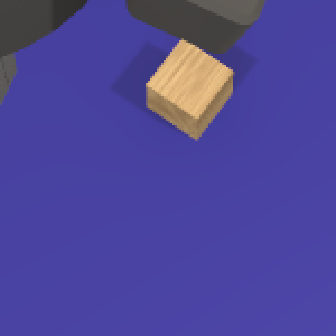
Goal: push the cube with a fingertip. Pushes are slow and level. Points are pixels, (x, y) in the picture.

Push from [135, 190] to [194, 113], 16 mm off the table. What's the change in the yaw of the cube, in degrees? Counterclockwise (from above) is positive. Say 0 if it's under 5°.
22
